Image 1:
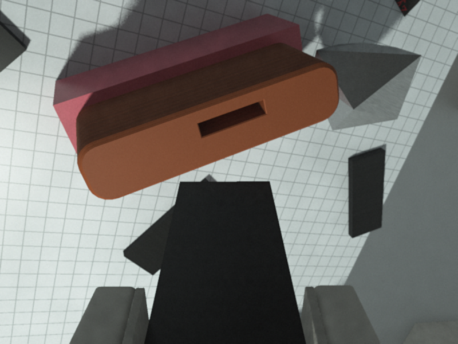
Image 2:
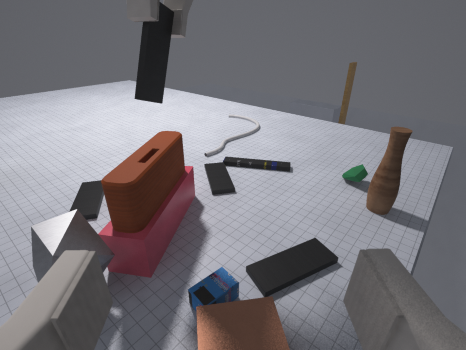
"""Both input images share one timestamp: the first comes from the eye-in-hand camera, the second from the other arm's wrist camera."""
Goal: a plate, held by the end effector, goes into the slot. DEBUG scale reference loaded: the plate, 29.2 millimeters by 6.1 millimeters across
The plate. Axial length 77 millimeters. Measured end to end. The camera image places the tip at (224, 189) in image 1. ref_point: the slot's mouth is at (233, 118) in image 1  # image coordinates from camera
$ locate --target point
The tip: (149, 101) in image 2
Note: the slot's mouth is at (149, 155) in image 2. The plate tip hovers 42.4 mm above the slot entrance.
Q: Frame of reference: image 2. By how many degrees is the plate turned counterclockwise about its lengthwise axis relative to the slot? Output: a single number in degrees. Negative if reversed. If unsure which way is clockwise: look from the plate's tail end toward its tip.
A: -14
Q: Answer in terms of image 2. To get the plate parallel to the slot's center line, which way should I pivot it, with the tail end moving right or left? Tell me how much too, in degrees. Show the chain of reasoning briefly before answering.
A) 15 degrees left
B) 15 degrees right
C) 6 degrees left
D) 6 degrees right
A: Tip at (149, 101)
50 mm back along its center line: (156, 40)
If it were straight, that would be at (140, 37)
The difference has a component of 16.3 px right
At about 1.29 px/mm, that's 16.3 / 1.29 = 12.6 mm
Its tail end leans asin(12.6 / 50) = 15° that way, so its tip points left
Answer: A
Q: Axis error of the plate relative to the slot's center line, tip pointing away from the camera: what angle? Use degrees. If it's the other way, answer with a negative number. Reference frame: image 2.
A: -12
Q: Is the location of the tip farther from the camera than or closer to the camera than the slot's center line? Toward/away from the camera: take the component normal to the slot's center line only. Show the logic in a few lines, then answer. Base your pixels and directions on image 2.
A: Image 2: tip at (149, 101), slot at (149, 155)
Image 1: tip at (224, 189), slot at (233, 118)
Let g be the gap along the axis, d the offset away from image 2's camera, and s the offset to the right in image 2
s ≈ 6.5 mm
In image 2 it looks 45.9 mm out along the axis: 0.92 g + 0.4 d - 0.01 s = 45.9
In image 1 it looks -17.7 mm across the axis (right is positive): -1.0 d - 0.02 s = -17.7
Solving: g = 42.3 mm, d = 17.6 mm
Answer: Farther
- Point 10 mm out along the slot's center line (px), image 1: (241, 127)
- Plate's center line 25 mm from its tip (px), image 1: (225, 232)
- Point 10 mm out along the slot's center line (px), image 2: (147, 144)
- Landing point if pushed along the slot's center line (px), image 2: (155, 146)
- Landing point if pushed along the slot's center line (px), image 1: (192, 138)
